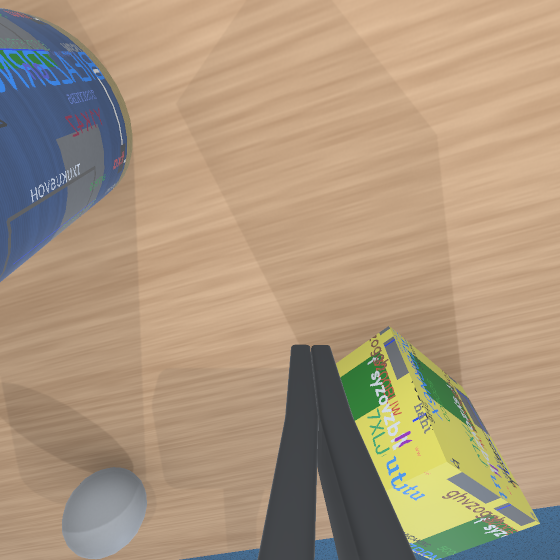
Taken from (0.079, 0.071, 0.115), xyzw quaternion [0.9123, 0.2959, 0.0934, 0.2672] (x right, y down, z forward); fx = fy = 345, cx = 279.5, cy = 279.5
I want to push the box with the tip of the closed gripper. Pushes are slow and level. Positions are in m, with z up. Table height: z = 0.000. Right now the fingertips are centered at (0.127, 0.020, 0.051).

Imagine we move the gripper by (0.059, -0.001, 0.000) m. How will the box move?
It slides, and turns clockwise by about 20° (seen from above).
